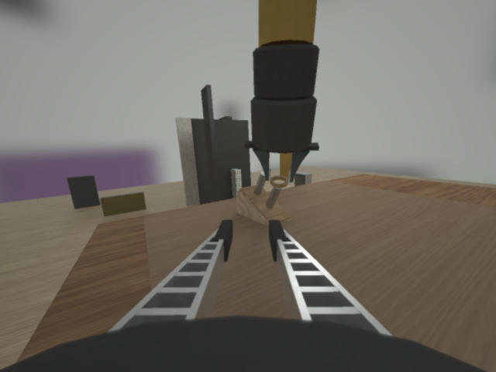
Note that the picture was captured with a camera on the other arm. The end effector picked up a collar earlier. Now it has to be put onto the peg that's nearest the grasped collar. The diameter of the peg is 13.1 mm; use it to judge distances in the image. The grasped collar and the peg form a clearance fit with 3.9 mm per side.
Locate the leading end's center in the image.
[279, 183]
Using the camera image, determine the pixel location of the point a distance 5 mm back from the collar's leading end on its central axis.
[279, 180]
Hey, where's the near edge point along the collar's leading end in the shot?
[277, 187]
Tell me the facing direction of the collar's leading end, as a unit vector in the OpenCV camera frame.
[0.03, 0.85, 0.53]
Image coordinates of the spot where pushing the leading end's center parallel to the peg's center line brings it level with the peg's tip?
[278, 185]
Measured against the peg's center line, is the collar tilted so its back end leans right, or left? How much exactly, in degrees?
18 degrees left
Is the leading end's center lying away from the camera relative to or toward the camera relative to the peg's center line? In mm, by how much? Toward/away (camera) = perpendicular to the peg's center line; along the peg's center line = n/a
Hard to tell from this view: somewhere between 2.0 mm away and 14.0 mm away. I'd look again from closer, or from another side.
